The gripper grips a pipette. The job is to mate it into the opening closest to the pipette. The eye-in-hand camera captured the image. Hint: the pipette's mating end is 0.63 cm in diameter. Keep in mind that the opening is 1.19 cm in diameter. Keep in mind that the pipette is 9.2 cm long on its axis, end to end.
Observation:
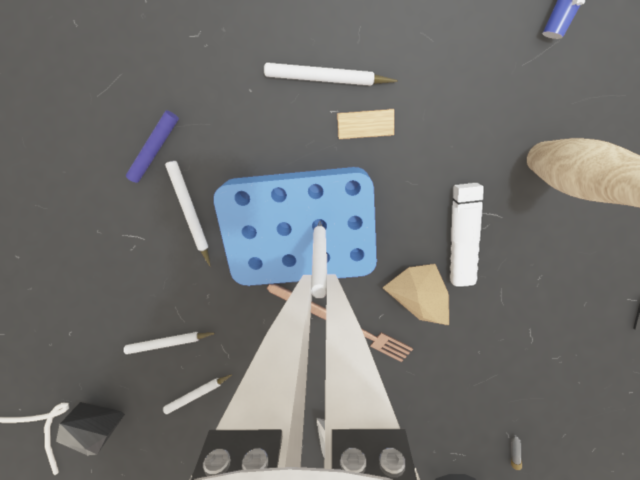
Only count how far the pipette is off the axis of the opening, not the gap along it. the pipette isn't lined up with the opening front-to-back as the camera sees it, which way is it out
forward, toward the camera

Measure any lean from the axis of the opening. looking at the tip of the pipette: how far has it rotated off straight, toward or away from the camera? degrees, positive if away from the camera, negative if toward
-2°
